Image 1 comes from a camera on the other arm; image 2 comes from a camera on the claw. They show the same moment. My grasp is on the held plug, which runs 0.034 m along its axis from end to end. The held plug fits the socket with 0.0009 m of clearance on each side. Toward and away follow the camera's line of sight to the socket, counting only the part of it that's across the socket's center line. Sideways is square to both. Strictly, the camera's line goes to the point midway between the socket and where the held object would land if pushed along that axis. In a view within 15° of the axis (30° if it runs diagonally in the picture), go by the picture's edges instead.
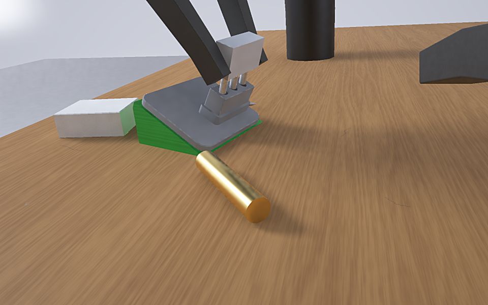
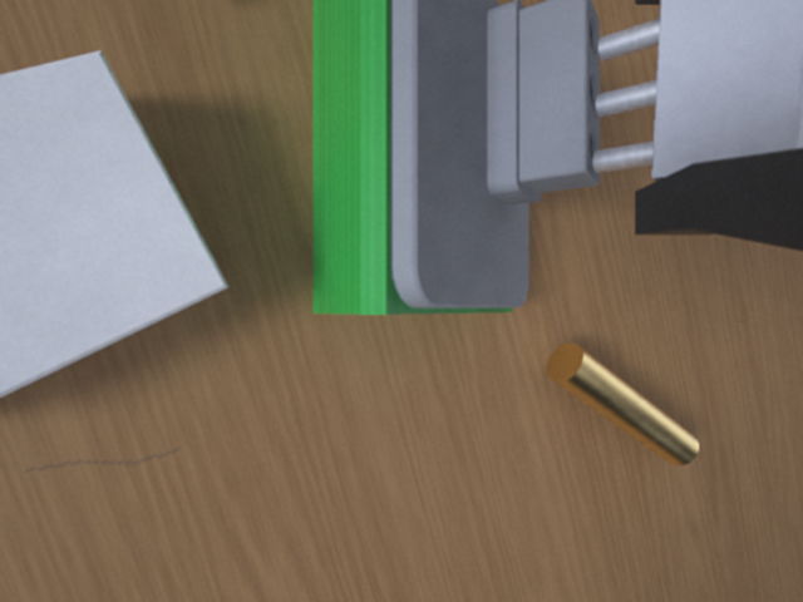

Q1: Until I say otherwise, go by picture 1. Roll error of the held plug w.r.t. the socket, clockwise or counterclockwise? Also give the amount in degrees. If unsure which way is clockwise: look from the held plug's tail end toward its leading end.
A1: 0 degrees

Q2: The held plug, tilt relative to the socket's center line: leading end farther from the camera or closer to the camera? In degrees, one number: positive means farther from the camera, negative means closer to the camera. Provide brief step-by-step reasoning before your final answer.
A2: Leading end at (232, 87)
30 mm back along its center line: (240, 45)
If it were straight, that would be at (248, 48)
The difference has a component of 0.6 px farther from the camera
At about 0.59 px/mm, that's 0.6 / 0.59 = 1.0 mm
Its tail end leans asin(1.0 / 30) = 2° that way, so its leading end points closer to the camera
So: -2

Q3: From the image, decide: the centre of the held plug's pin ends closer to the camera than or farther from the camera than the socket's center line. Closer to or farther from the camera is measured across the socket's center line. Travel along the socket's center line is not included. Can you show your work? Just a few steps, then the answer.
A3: Picture 1: leading end at (232, 87), socket at (233, 87)
Picture 2: leading end at (599, 105), socket at (593, 91)
Let g be the gap along the axis, d the offset away from picture 1's camera, and s the offset to the right in picture 1
s ≈ -0.5 mm
In picture 1 it looks -0.5 mm out along the axis: 0.88 g + 0.47 d = -0.5
In picture 2 it looks 3.2 mm across the axis (down is positive): -1.0 d - 0.05 s = 3.2
Solving: g = 1.1 mm, d = -3.2 mm
So: Closer

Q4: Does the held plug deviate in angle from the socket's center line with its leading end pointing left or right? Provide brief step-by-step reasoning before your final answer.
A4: Leading end at (232, 87)
30 mm back along its center line: (240, 45)
If it were straight, that would be at (248, 48)
The difference has a component of 8.5 px left
At about 1.56 px/mm, that's 8.5 / 1.56 = 5.4 mm
Its tail end leans asin(5.4 / 30) = 10° that way, so its leading end points right
So: Right
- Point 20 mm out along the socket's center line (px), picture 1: (243, 62)
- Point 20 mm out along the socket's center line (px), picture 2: (703, 66)
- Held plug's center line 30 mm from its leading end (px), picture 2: (774, 65)
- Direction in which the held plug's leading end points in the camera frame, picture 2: [-0.73, -0.05, 0.69]
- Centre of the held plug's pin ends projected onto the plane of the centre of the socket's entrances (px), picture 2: (594, 106)
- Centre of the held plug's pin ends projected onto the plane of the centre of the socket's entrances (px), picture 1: (232, 88)
